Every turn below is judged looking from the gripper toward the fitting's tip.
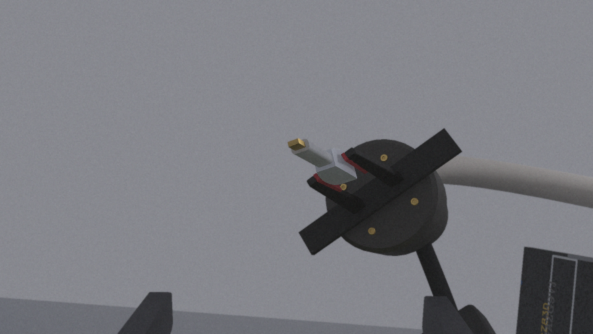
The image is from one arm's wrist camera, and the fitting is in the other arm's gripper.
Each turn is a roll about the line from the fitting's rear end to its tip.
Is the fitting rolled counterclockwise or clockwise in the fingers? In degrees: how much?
counterclockwise, 18°
